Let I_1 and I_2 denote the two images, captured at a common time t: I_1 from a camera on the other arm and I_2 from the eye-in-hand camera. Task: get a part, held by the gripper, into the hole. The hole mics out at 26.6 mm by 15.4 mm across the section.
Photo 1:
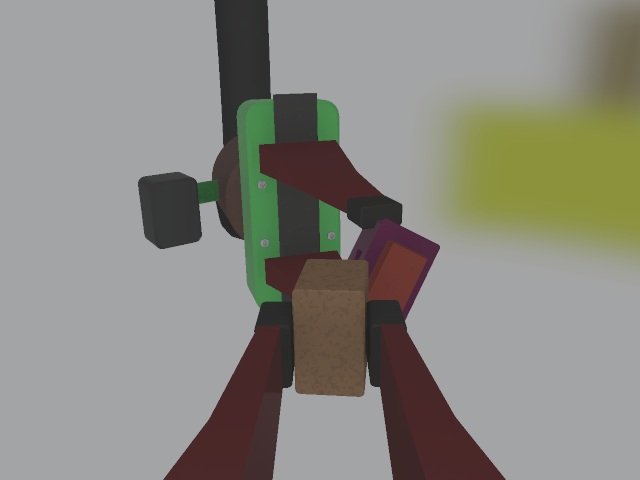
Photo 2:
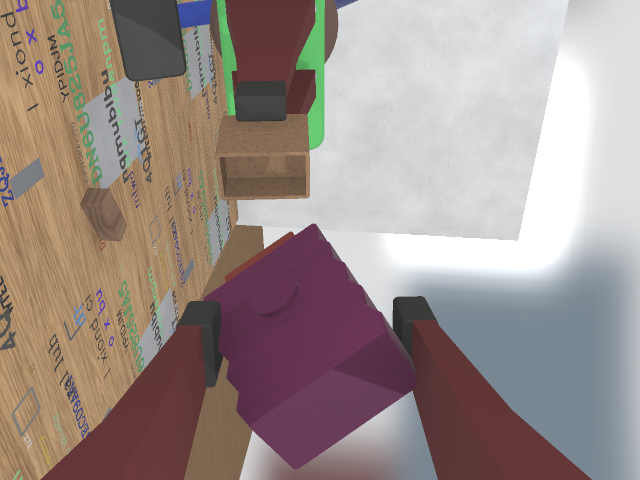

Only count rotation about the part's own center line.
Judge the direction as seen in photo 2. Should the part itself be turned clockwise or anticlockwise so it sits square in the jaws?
clockwise
